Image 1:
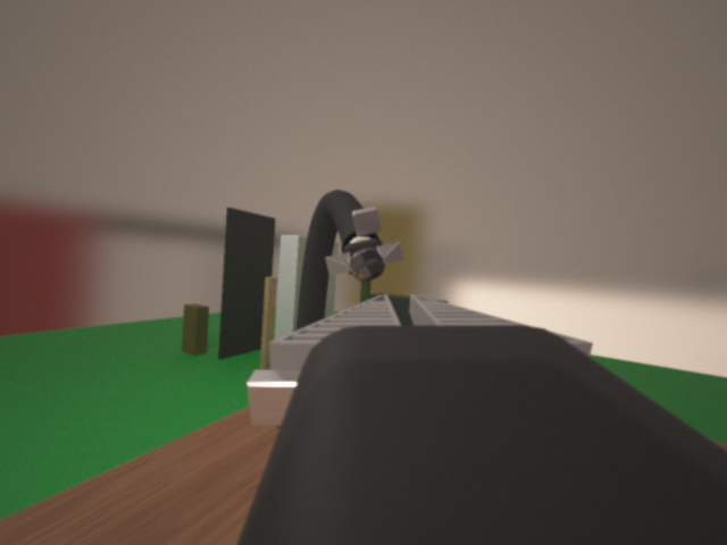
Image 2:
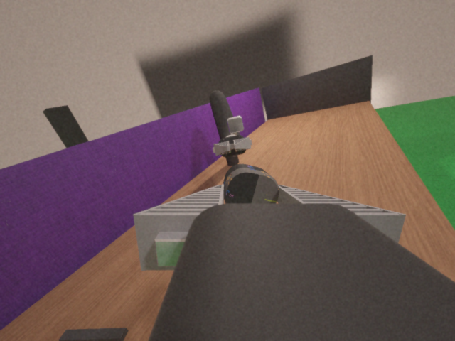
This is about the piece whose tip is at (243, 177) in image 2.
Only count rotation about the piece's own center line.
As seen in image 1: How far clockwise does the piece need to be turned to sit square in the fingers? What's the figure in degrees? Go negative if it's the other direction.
14
